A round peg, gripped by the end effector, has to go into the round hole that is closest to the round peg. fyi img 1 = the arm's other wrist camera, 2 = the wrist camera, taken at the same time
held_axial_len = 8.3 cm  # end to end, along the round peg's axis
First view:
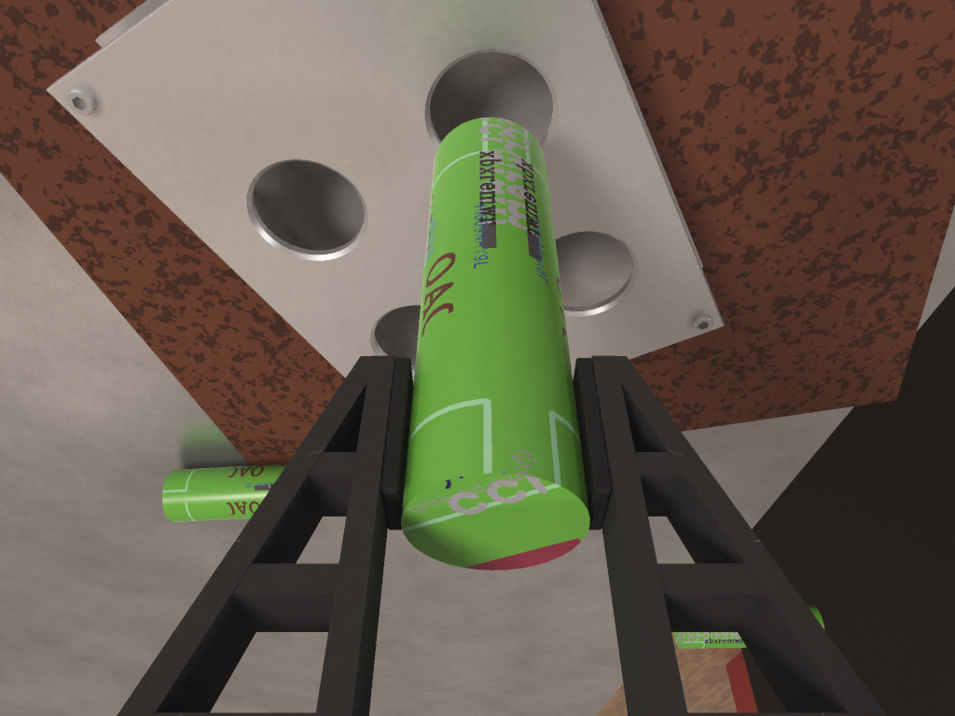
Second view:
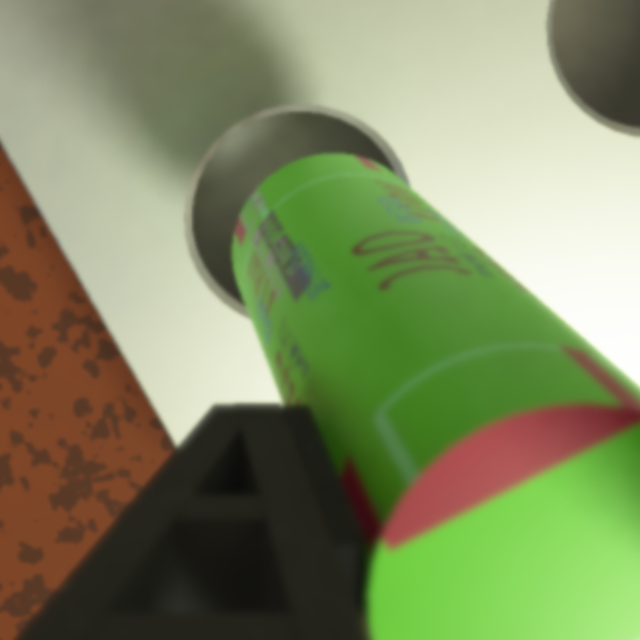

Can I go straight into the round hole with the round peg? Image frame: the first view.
Yes. It's lined up and straight, so guide it straight in.
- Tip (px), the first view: (489, 170)
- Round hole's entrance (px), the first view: (491, 117)
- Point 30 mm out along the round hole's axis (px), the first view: (493, 189)
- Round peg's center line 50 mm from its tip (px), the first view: (492, 339)
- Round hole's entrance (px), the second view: (299, 218)
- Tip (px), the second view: (331, 251)
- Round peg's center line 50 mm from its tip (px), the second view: (433, 398)
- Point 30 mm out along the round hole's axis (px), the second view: (336, 276)
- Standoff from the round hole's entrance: 21.5 mm
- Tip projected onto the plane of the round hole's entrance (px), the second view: (304, 212)
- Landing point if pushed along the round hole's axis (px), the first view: (488, 120)
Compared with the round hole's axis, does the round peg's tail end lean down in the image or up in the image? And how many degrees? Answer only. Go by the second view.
0°
